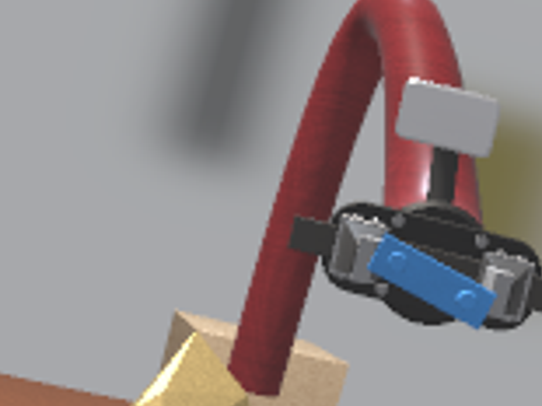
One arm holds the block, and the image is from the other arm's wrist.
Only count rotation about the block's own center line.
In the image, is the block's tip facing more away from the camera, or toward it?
Toward

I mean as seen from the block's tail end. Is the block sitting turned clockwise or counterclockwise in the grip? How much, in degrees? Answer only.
Counterclockwise, 14 deg
